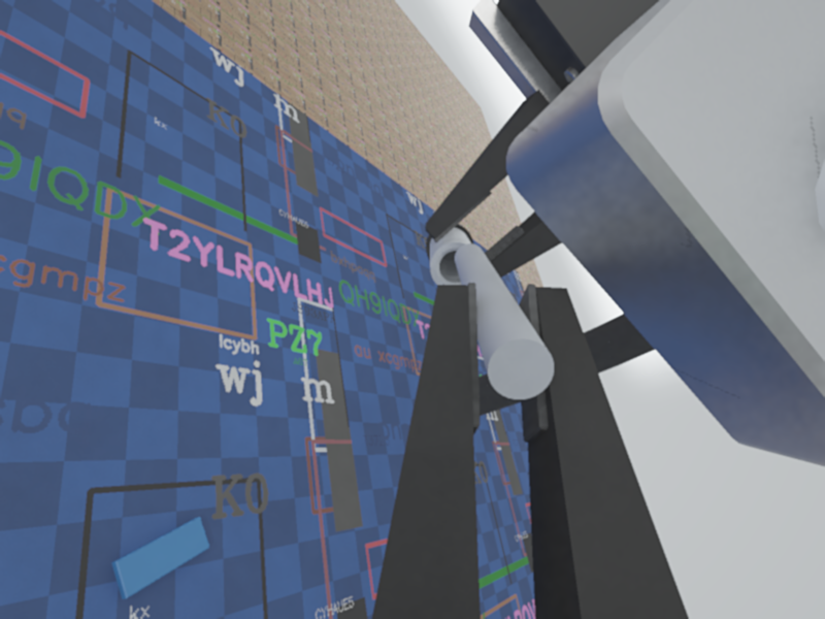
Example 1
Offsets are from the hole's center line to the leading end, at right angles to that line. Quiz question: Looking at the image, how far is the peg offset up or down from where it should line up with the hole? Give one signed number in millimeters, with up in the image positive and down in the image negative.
+3 mm
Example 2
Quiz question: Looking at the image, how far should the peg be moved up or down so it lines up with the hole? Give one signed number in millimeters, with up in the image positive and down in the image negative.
-3 mm
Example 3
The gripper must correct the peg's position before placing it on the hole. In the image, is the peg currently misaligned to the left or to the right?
To the right
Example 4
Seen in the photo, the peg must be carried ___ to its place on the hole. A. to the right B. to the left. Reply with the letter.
B
